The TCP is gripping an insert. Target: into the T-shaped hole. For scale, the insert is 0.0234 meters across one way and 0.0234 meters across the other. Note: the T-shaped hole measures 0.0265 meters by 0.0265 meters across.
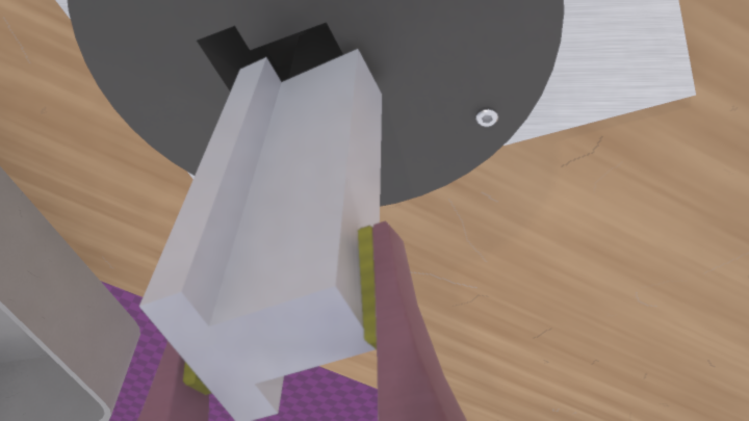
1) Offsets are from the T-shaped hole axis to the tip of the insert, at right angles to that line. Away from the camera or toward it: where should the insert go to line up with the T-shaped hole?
Toward it
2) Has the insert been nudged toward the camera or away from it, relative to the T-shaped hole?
Away from it
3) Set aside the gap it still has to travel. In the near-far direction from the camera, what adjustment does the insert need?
Move it nearer the camera.
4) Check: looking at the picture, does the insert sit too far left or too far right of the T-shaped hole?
Too far right
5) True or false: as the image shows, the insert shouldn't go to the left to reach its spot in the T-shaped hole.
False
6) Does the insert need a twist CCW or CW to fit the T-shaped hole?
It needs a 3° twist CW.
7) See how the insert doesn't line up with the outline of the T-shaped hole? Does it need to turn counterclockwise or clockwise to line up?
clockwise
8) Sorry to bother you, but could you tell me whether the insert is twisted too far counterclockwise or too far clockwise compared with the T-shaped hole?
Counterclockwise
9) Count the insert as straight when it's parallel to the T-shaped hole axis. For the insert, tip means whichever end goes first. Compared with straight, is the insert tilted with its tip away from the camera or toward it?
It's tilted with its tip away from the camera.
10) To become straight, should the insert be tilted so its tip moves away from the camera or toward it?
It should be tilted so its tip moves toward the camera.
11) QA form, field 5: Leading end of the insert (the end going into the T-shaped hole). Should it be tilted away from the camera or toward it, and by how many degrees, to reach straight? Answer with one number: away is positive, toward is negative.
-9°
